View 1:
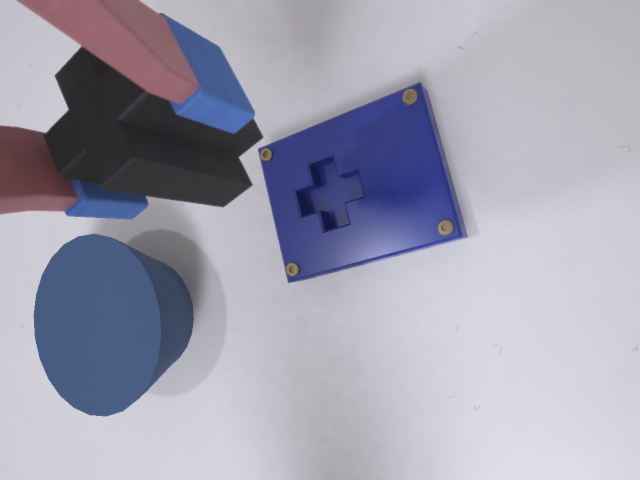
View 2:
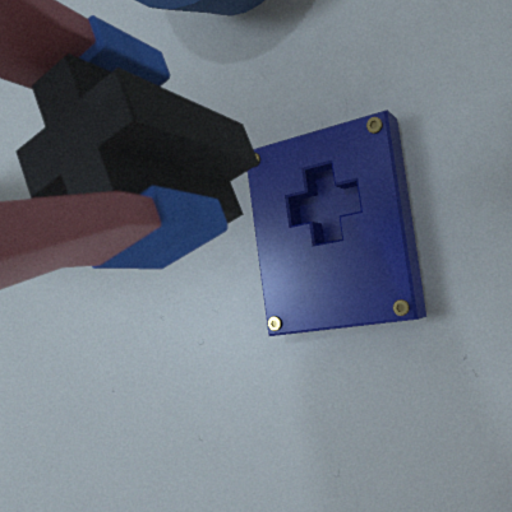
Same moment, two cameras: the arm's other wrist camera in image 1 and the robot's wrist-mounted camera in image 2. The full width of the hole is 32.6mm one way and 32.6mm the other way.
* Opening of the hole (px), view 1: (327,193)
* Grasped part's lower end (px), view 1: (217,152)
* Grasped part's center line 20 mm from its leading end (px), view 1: (171,138)
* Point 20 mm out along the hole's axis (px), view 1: (308,188)
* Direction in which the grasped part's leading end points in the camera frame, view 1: [0.43, 0.03, 0.90]
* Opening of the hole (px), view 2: (322,203)
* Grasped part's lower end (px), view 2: (207,173)
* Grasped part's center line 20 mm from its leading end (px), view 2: (157,159)
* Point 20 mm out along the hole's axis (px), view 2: (300,197)
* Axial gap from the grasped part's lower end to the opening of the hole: 83 mm
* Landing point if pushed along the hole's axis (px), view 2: (330,206)
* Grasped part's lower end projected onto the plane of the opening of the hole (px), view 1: (329,184)
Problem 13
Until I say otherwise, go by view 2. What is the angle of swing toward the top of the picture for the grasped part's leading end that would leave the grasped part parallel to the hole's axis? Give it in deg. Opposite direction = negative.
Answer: 0
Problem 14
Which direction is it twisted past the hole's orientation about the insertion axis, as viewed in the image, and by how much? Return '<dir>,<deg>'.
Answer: counterclockwise,16
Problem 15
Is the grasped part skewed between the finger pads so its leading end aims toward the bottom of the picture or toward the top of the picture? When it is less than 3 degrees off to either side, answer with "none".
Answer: none
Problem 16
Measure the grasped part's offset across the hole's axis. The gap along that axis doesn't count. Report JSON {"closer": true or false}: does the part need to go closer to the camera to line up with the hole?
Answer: {"closer": false}
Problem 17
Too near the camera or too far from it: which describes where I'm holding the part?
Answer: Too near the camera.
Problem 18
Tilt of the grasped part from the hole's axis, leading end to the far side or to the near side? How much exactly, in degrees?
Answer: 1 degree to the far side
